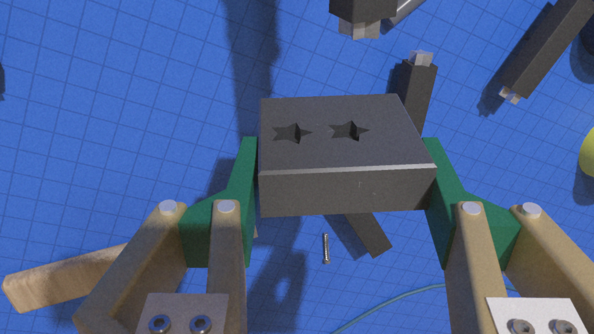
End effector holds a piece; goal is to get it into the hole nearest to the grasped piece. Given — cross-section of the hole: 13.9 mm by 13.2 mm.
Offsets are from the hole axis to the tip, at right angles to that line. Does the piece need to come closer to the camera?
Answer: Yes.

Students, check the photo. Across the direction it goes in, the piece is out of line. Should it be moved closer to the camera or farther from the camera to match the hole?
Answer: Closer

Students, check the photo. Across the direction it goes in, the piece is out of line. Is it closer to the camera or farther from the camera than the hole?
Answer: Farther

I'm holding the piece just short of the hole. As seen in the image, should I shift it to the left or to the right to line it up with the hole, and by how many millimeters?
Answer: To the left, 2.0 mm
